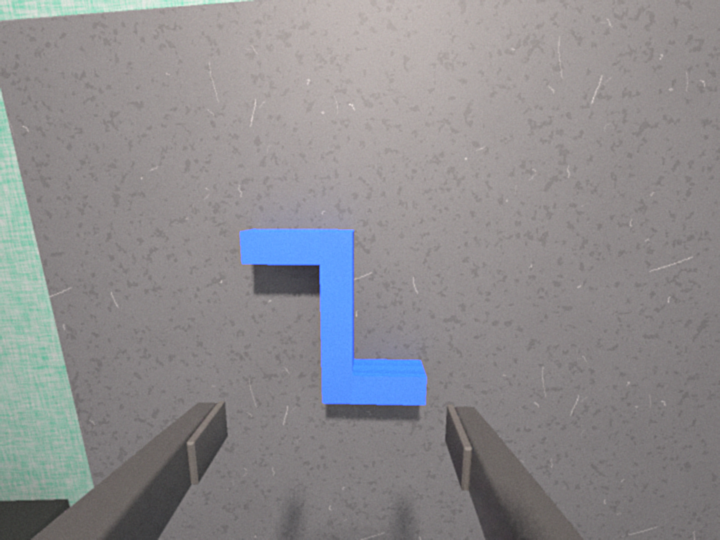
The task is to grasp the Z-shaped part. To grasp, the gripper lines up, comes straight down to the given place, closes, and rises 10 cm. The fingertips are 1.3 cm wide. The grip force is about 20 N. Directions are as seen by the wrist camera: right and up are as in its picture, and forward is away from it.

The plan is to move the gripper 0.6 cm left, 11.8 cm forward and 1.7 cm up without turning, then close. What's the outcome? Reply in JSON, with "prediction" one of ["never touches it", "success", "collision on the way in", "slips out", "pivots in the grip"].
{"prediction": "success"}
